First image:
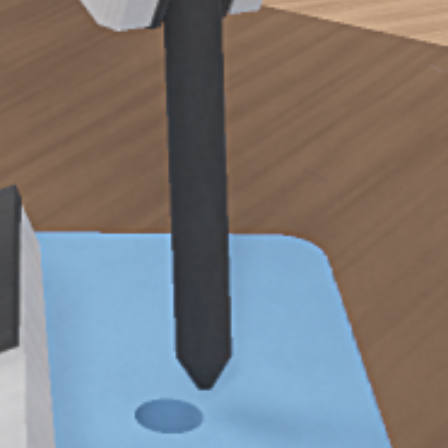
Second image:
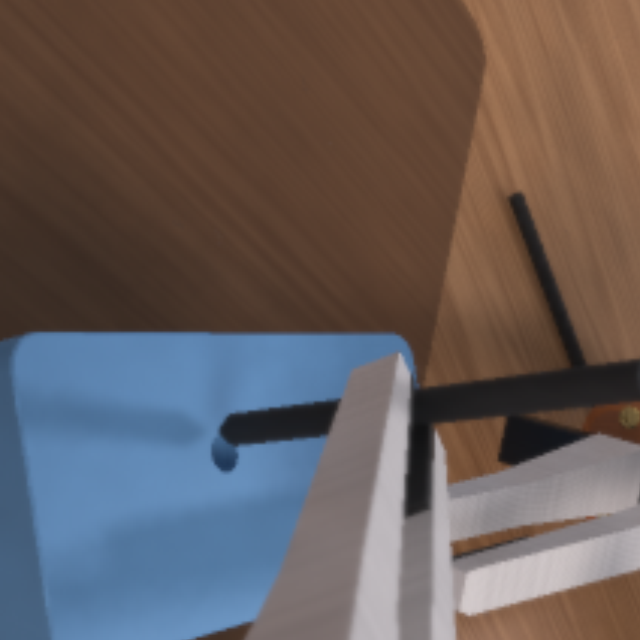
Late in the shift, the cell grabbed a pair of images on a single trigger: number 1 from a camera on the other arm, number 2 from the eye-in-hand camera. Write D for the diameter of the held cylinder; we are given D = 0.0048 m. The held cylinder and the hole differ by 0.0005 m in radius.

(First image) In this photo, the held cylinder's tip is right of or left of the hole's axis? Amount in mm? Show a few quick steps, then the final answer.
Tip at (204, 387), hole at (169, 416)
Gap along the axis ≈ 1.7 mm
Pushed straight in, it lands at (203, 405)
Its miss has a component of 34.1 px right
Scale that way ≈ 11.88 px/mm
Offset = 34.1 / 11.88 = 2.9 mm
=> right, 2.9 mm
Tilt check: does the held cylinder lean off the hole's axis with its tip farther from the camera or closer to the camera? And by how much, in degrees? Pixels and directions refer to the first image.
closer, 8 degrees
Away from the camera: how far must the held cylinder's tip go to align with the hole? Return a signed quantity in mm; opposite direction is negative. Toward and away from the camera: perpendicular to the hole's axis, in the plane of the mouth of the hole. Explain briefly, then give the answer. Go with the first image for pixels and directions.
The first image: tip at (204, 387), hole at (169, 416)
The second image: tip at (222, 431), hole at (224, 453)
Let g be the gap along the axis, d the offset away from the first image's camera, and s the offset to the right in the first image
s ≈ 2.9 mm
In the first image it looks 2.5 mm out along the axis: 0.87 g + 0.5 d = 2.5
In the second image it looks 0.2 mm out along the axis: 0.76 g - 0.64 d + 0.1 s = 0.2
Solving: g = 1.7 mm, d = 2.1 mm
=> -2.1
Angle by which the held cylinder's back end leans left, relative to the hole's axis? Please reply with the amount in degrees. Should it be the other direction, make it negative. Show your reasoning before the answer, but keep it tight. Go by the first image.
Tip at (204, 387)
30 mm back along its center line: (193, 39)
If it were straight, that would be at (223, 54)
The difference has a component of 30.5 px left
At about 12.46 px/mm, that's 30.5 / 12.46 = 2.4 mm
Its back end leans asin(2.4 / 30) = 5° that way, so its tip points right
=> 5
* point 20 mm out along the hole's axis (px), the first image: (179, 197)
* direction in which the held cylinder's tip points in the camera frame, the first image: [0.04, 0.98, 0.21]
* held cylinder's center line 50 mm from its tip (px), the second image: (495, 397)
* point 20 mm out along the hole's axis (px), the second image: (334, 431)
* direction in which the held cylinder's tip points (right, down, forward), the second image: [-0.79, 0.10, 0.60]
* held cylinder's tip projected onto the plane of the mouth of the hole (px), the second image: (213, 433)
